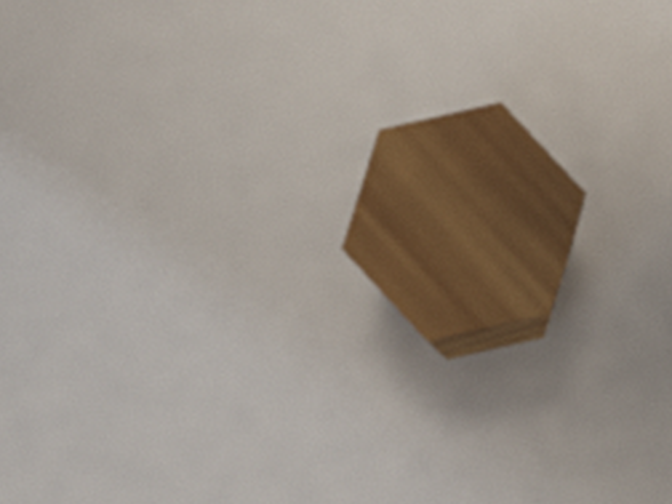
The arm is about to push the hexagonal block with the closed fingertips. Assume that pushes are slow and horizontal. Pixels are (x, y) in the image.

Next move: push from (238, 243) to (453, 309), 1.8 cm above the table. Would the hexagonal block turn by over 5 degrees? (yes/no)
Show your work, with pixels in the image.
In the image, it goes mostly right.
The center of mass is at (470, 245). Projected to the push's height, it's at (471, 249).
The push's line passes below the center of mass.
Pushing right, below the center of mass, turns it counterclockwise.
Answer: yes
